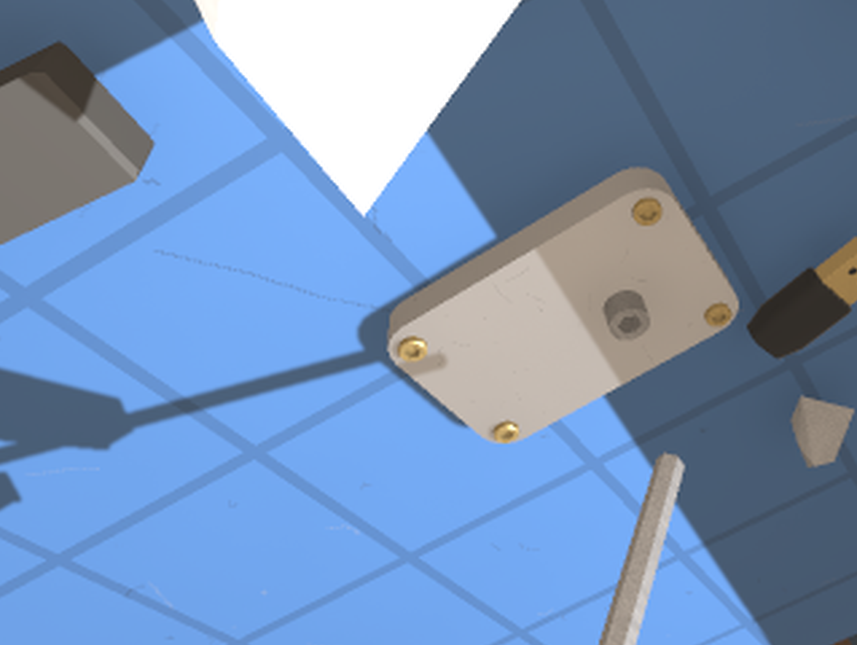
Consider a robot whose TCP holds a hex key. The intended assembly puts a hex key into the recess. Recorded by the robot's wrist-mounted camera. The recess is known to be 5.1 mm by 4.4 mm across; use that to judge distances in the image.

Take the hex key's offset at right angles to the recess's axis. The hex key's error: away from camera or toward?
Toward the camera.

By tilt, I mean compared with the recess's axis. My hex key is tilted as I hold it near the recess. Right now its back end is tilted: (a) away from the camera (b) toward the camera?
b

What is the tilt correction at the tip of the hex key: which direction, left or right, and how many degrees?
Left, 27°

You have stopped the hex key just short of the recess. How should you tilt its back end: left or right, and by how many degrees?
Right, 27°

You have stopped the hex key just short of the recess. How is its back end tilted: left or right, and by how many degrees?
Left, 27°
